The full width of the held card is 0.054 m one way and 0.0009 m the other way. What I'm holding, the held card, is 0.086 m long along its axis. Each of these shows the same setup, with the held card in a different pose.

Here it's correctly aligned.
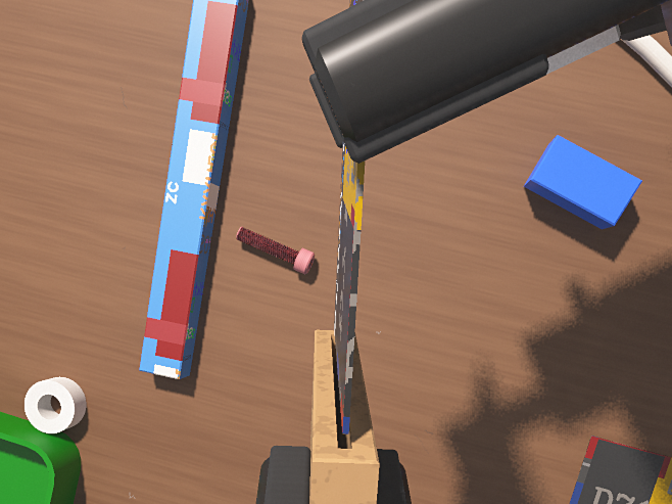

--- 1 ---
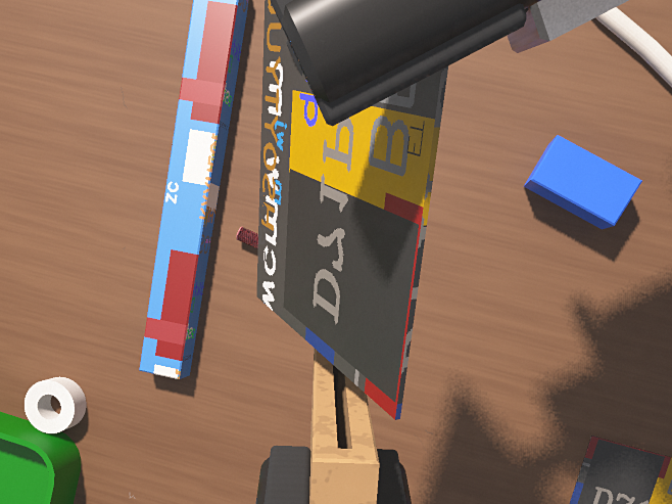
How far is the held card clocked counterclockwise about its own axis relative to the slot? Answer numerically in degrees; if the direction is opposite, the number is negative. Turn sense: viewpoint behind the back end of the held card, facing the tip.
27
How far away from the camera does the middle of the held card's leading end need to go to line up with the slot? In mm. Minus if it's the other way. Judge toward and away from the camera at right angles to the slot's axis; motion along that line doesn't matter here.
-0.1
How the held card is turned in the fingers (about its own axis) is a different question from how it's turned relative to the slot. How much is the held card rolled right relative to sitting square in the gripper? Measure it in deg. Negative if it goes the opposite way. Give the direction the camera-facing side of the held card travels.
27
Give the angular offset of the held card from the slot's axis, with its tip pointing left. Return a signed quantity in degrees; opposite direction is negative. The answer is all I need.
2
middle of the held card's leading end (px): [315, 347]
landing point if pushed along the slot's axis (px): [314, 377]
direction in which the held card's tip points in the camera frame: [-0.07, 0.90, 0.43]
